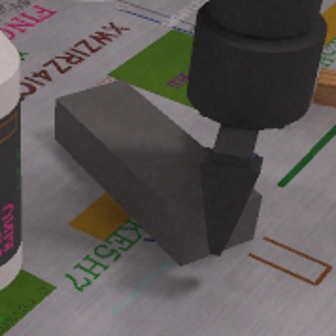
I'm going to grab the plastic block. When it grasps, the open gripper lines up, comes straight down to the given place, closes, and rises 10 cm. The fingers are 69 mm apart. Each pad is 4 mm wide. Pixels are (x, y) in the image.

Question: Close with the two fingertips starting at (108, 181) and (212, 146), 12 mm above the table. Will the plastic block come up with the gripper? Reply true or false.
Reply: true
